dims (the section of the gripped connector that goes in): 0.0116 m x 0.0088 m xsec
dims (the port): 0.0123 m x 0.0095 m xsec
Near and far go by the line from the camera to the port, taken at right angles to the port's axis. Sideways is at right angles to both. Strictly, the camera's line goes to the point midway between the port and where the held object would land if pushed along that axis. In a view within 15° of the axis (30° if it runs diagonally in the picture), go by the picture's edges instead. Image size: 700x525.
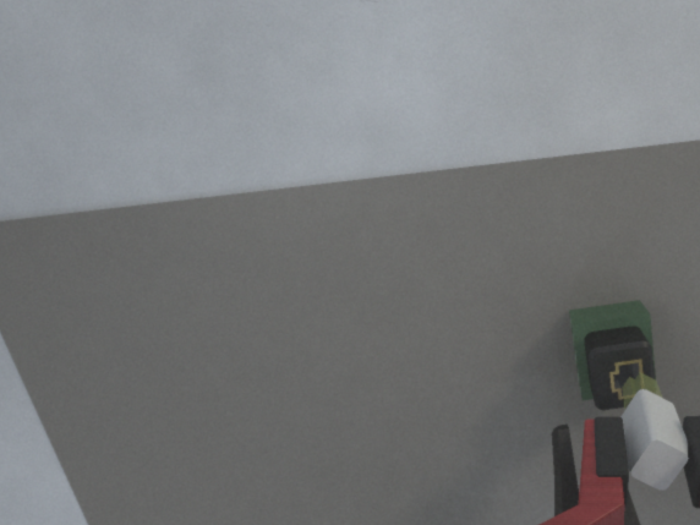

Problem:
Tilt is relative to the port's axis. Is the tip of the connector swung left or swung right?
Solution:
It's swung right.
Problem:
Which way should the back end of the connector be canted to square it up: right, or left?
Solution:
It should be canted right.
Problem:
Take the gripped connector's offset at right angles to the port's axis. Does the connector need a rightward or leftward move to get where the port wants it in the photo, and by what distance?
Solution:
Leftward, 1.6 mm
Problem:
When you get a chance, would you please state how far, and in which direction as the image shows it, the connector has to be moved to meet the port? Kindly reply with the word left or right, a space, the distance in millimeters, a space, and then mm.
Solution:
left 1.6 mm
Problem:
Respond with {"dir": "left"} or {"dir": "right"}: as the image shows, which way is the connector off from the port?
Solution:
{"dir": "right"}
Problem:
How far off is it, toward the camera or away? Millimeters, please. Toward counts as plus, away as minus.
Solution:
-1.7 mm
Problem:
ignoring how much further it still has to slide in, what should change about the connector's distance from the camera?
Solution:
make it closer
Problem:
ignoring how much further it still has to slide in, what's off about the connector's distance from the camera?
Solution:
it's too far
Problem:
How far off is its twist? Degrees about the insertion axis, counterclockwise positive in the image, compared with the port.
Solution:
-35.7
